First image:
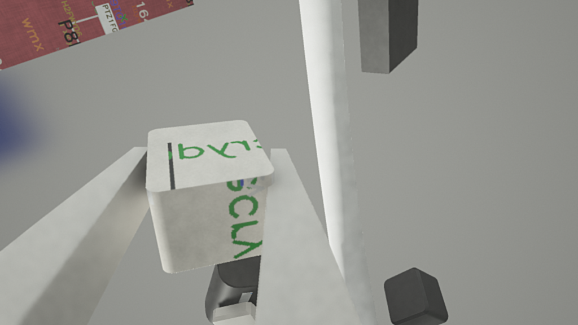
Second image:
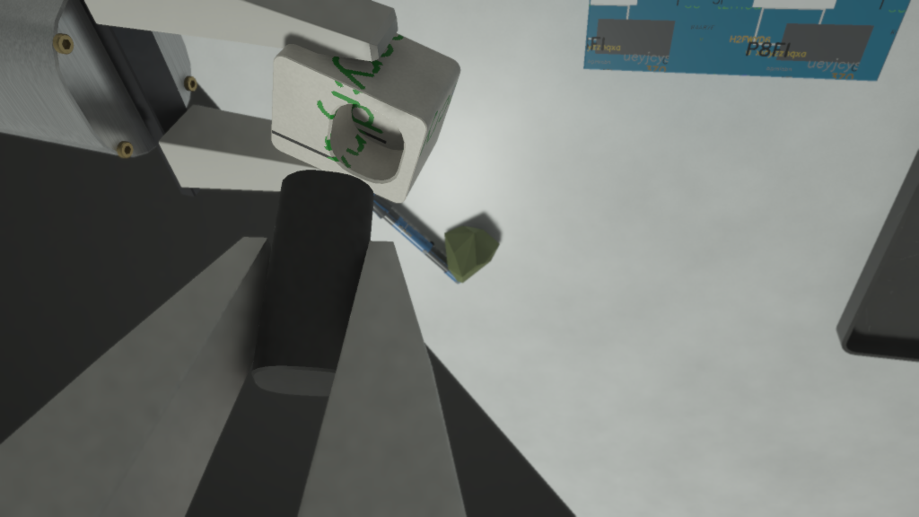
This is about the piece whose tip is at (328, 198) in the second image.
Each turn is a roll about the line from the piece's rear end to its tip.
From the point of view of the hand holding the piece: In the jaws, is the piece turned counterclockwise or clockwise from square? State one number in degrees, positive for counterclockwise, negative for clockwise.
-10
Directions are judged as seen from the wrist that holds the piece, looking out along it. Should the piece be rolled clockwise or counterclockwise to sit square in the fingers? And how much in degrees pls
counterclockwise, 10°
